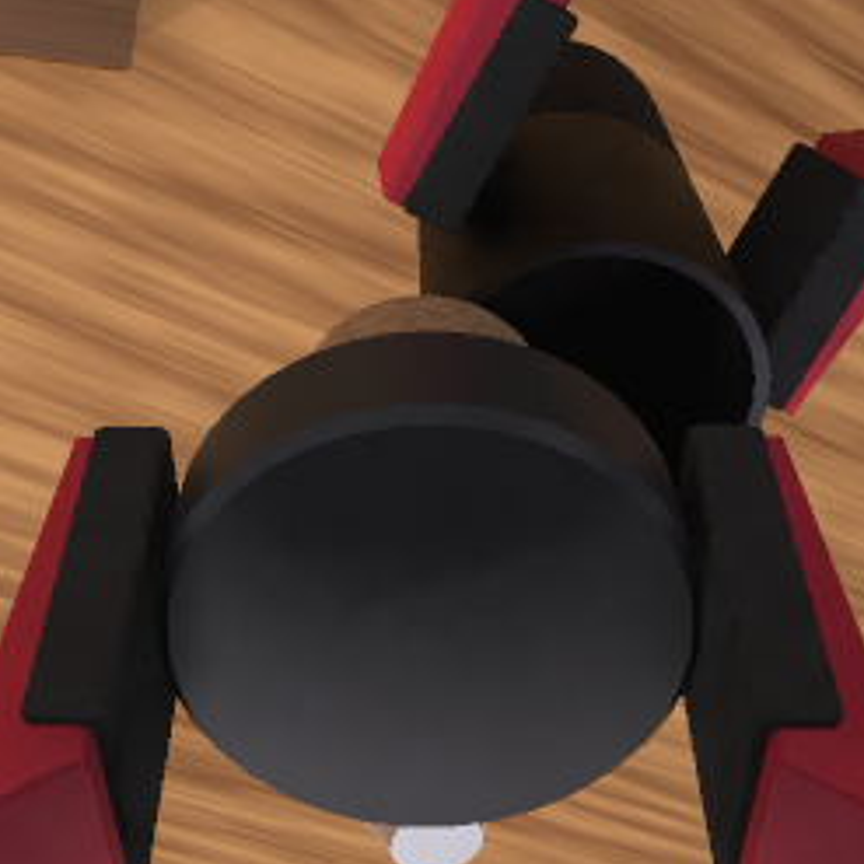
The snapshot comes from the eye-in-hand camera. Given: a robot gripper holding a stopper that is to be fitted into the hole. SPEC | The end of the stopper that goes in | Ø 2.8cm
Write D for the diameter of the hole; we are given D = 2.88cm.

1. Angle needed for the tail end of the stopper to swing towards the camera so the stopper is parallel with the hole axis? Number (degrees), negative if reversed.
0

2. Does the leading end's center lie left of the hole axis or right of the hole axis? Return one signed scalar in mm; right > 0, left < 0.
-16

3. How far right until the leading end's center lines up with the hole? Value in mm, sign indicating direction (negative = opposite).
16

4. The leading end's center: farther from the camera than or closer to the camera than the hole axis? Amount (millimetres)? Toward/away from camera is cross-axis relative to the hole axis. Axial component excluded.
2 mm closer
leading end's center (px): (421, 401)
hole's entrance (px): (596, 393)
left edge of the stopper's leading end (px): (301, 415)
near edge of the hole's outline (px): (582, 257)
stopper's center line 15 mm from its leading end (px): (425, 510)
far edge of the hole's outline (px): (609, 518)
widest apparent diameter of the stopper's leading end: 243 px
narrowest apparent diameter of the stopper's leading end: 202 px
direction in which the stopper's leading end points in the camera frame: [0.00, -0.40, 0.92]
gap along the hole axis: 1 mm
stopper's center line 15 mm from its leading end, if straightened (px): (425, 510)
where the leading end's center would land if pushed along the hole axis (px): (421, 392)
